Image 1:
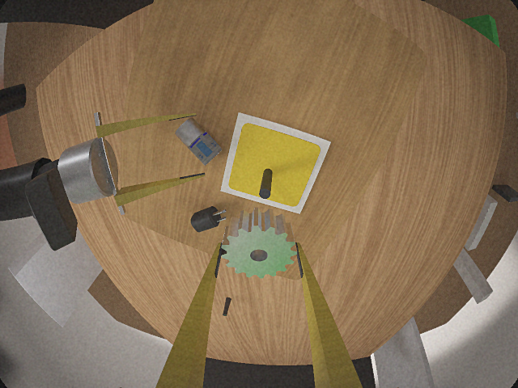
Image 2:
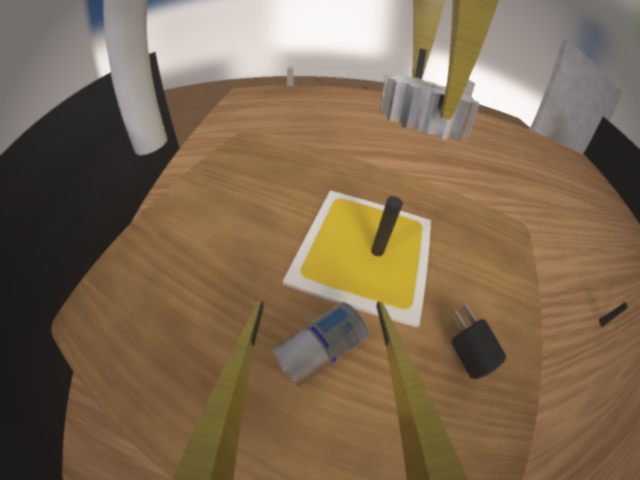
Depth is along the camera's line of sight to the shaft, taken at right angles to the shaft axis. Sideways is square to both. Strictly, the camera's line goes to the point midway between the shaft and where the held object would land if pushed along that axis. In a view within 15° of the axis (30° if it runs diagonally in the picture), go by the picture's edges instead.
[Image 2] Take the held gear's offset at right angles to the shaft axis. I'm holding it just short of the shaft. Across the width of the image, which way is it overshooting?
To the right.

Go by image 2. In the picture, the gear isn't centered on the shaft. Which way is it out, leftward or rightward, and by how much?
Rightward, 3.2 mm

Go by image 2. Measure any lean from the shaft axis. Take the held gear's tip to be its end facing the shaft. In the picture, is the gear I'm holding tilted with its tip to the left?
No

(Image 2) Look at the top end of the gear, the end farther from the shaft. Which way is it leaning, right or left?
Left

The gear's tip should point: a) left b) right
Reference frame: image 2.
a

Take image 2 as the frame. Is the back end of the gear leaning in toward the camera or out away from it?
away

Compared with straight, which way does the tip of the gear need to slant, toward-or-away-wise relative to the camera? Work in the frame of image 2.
Away from the camera
